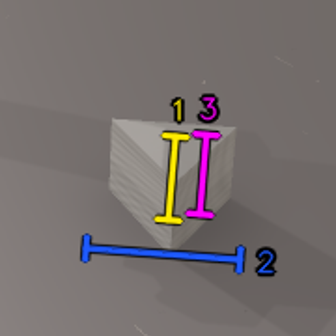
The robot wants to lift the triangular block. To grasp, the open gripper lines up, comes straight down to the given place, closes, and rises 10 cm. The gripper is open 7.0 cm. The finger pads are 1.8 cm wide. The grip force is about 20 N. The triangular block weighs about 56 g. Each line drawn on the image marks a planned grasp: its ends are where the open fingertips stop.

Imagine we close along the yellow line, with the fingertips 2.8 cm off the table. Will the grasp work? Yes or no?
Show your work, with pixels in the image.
Open fingertips: (168, 219) and (175, 136)
Way in: clear.
The fingers overlap it by 1.4 cm from their tips.
Width at the pads: 4.9 cm
Once gripped, the pads press on it head-on.
Weight: about 56 g
Center of mass: (171, 178), 0.8 cm horizontally from the middle of where it's gripped
The pads can hold that.
Answer: Yes
